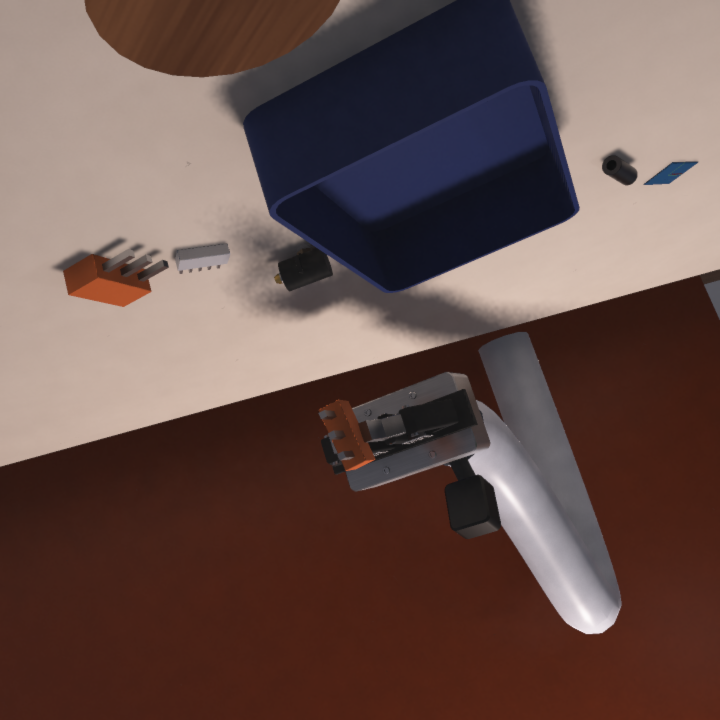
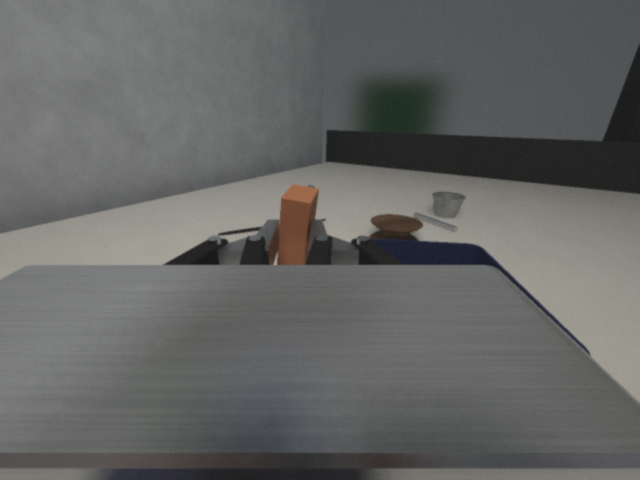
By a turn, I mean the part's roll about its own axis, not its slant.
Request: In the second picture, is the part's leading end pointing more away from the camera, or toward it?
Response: away
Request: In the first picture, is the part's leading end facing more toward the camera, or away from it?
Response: toward
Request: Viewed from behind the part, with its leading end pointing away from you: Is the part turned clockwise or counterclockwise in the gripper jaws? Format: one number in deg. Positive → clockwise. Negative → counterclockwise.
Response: 7
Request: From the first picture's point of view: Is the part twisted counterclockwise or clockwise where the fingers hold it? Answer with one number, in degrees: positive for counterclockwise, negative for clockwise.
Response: 7
